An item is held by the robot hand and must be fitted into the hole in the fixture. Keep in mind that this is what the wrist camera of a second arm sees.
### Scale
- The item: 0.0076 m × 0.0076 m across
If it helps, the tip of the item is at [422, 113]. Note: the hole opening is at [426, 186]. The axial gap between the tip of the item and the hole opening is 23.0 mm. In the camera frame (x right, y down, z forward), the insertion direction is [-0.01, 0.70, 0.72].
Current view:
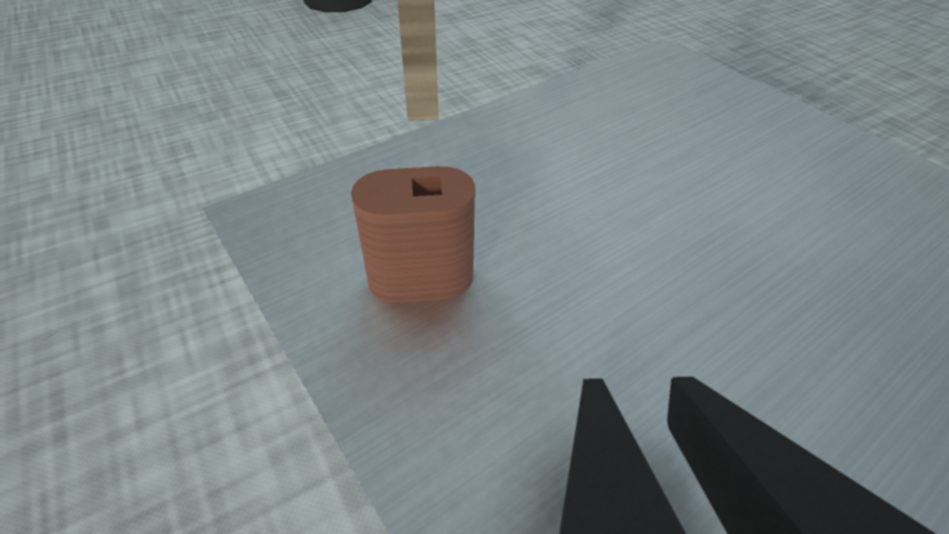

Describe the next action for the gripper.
It's lined up and straight, so push it straight in.

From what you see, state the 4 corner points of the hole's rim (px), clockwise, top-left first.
[411, 178], [440, 176], [442, 194], [412, 196]

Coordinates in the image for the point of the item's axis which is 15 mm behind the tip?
[418, 54]

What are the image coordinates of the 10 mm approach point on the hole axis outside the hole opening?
[425, 156]

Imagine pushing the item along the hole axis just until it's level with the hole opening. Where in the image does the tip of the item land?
[426, 186]

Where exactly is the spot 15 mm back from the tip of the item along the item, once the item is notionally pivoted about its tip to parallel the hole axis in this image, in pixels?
[418, 54]
